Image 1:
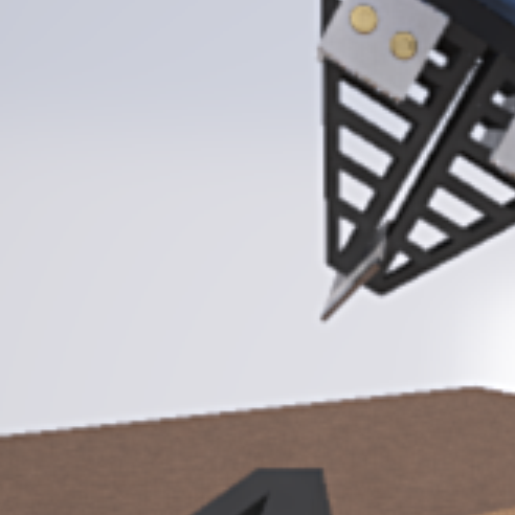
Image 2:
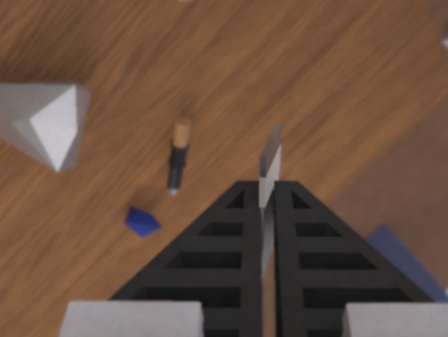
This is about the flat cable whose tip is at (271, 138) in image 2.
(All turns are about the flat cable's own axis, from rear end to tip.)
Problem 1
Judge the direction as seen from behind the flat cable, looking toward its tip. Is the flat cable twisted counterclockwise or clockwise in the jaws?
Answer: Counterclockwise
